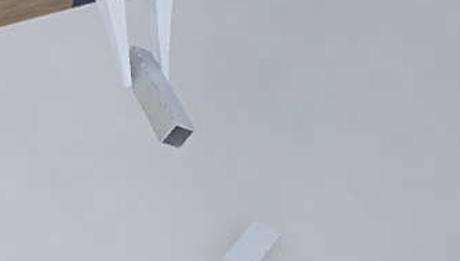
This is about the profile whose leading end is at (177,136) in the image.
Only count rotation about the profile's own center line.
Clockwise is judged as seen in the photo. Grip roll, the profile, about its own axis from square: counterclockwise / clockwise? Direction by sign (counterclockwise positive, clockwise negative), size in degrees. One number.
-28
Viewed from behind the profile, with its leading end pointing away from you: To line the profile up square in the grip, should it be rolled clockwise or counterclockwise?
clockwise
